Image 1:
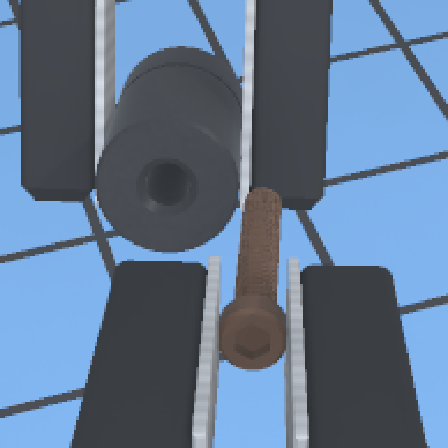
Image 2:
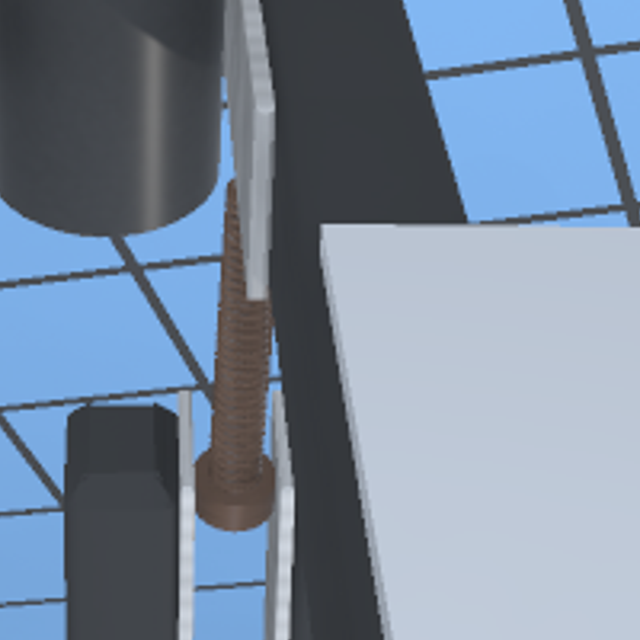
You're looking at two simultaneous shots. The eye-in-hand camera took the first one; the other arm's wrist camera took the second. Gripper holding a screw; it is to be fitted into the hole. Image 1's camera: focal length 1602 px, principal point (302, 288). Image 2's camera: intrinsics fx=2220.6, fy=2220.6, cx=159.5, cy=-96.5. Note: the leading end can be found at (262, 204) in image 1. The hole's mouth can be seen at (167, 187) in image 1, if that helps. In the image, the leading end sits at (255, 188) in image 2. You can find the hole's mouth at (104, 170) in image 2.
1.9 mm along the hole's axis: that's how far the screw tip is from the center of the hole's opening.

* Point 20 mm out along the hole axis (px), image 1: (152, 260)
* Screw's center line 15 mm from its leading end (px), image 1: (257, 267)
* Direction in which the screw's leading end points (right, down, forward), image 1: [0.01, -0.45, 0.89]
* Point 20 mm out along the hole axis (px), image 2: (103, 404)
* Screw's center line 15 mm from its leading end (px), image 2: (243, 355)
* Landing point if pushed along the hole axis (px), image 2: (256, 164)
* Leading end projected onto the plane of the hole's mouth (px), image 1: (263, 197)

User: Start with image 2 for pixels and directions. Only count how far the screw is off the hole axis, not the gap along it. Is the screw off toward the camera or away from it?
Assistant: away

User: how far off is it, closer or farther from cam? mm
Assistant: farther, 1 mm

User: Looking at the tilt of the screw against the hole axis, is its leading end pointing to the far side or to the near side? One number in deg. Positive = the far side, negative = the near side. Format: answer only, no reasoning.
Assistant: -3.2

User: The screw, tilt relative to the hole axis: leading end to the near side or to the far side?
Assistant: Near side

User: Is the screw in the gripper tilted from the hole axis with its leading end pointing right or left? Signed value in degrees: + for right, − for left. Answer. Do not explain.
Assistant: +1.0
